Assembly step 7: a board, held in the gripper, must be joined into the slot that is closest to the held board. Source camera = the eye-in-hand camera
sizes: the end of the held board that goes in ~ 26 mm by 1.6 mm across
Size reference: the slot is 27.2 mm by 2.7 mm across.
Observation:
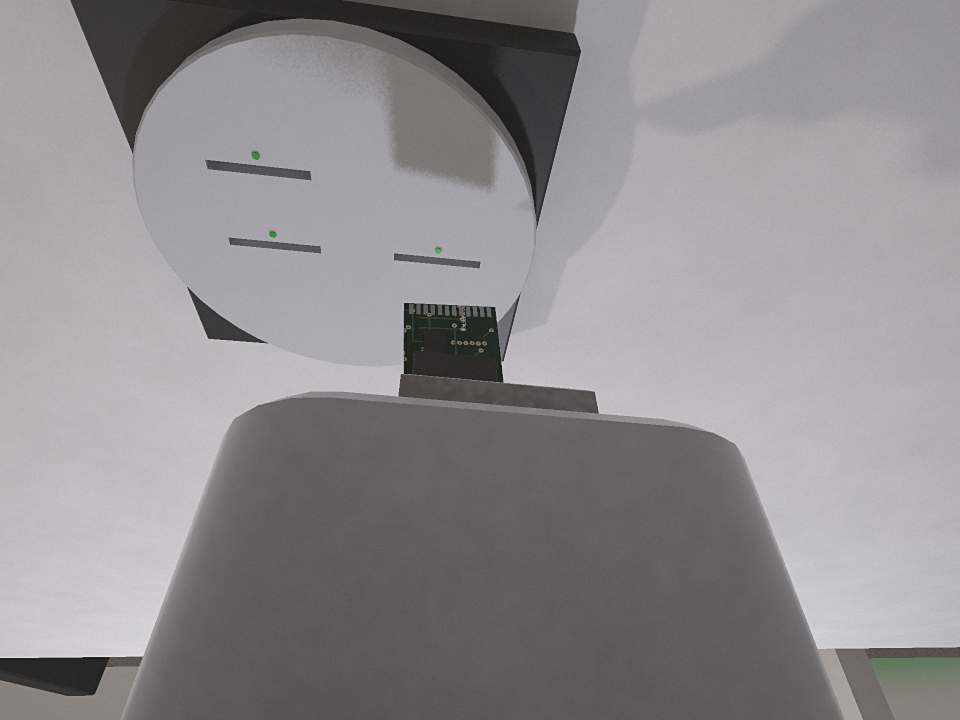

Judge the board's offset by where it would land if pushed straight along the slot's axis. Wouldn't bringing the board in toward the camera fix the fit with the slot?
No
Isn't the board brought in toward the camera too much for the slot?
Yes
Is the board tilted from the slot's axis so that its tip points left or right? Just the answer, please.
left
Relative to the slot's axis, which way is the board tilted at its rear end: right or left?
right
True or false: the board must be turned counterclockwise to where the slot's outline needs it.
True
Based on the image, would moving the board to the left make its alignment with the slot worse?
No
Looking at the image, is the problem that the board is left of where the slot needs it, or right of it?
It's right of it.
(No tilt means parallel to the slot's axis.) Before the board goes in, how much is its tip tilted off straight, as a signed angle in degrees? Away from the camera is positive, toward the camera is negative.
-7°
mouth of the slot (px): [437, 261]
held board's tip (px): [449, 306]
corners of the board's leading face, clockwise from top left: [404, 302], [495, 306], [494, 309], [403, 305]
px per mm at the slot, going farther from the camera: 2.5
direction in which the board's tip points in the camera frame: [-0.07, -0.84, 0.53]
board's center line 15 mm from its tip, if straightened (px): [448, 345]
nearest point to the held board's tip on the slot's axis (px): [433, 309]
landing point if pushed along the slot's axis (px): [452, 257]
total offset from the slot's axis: 5.0 mm
